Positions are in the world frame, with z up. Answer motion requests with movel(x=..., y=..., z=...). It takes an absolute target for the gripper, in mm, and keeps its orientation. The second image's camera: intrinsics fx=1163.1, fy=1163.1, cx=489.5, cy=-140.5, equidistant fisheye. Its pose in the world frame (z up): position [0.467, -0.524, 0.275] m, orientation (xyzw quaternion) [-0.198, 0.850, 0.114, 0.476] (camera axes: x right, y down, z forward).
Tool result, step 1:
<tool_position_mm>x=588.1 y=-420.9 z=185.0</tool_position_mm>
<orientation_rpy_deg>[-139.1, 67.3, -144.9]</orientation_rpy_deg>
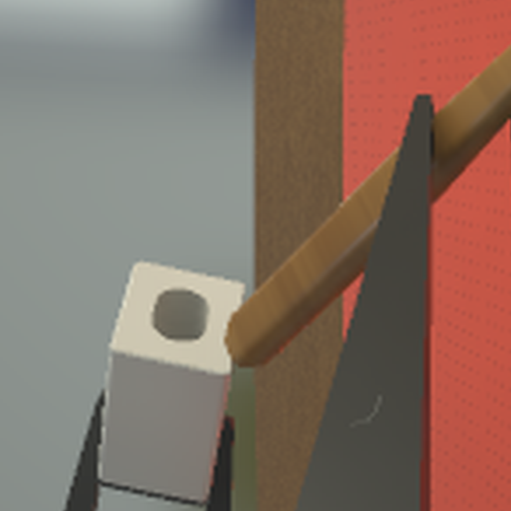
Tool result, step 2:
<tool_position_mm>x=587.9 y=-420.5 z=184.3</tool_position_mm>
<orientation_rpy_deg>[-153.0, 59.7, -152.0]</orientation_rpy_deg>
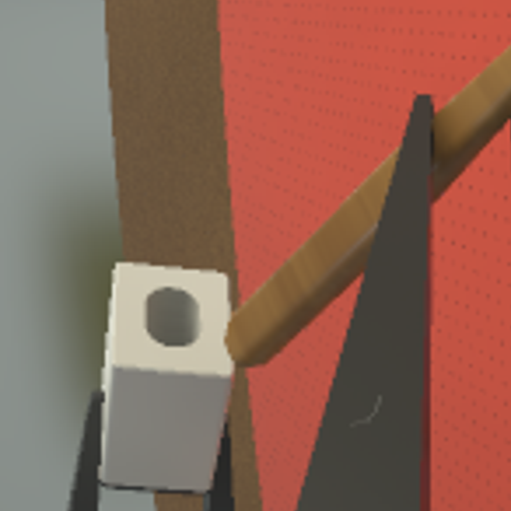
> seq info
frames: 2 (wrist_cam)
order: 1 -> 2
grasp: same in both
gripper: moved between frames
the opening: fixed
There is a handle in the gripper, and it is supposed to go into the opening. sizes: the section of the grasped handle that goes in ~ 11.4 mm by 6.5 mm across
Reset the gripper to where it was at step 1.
movel(x=588.1, y=-420.9, z=185.0)
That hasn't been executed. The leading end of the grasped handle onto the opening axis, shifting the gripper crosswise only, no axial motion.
movel(x=599.0, y=-420.9, z=192.4)
